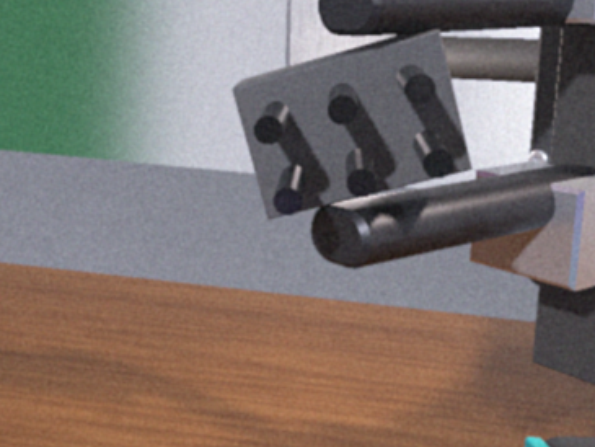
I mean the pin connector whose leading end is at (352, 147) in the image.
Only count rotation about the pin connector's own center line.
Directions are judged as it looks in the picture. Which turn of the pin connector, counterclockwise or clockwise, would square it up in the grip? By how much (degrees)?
Clockwise, 16°

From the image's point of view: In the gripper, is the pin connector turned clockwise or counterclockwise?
Counterclockwise

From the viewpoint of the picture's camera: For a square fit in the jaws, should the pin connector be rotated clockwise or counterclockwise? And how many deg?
Clockwise, 16°
